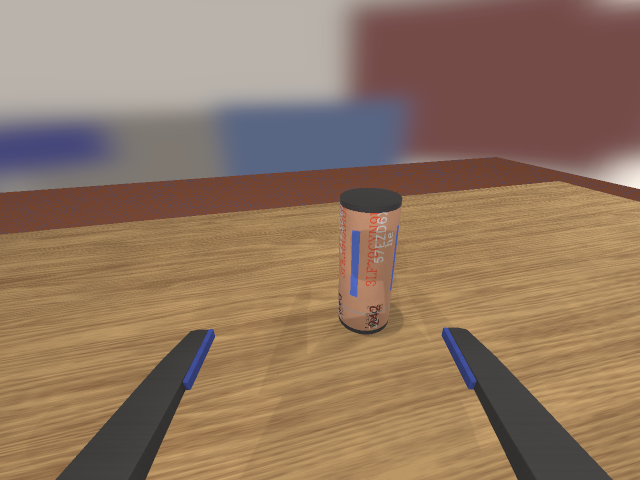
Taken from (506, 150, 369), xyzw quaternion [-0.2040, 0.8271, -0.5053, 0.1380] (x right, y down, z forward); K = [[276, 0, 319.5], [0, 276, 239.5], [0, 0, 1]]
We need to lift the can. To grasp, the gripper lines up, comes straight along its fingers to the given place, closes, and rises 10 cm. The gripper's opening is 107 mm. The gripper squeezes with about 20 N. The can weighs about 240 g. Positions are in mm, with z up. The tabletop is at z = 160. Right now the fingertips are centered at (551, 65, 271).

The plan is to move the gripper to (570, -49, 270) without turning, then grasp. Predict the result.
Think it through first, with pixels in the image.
Open fingertips: (304, 234) and (434, 232)
Their height above the table: 110 mm
Way in: clear.
The fingers overlap it by 3 mm from their tips.
They only catch its edge, so the first finger pushes it aside.
Answer: A finger catches its edge, and pushes it aside.

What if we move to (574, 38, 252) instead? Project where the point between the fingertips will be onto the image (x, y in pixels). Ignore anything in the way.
(313, 312)

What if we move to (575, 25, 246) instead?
(321, 307)
